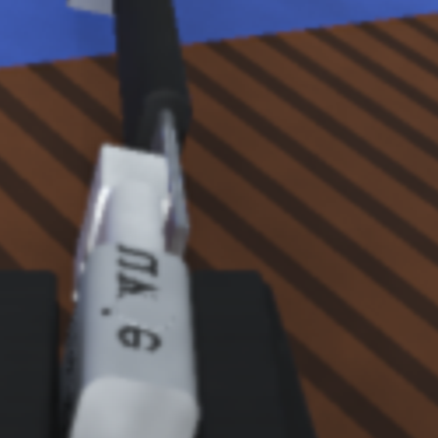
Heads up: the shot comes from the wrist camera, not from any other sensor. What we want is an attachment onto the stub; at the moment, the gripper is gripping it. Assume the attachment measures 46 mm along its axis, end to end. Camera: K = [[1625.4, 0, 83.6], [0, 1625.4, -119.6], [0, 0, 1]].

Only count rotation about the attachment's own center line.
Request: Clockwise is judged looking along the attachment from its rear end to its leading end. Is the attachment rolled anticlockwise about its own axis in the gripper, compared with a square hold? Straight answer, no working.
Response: no

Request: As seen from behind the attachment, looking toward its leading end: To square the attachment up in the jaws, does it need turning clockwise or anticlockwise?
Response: anticlockwise

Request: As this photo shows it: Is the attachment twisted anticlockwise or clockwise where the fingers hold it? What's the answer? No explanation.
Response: clockwise
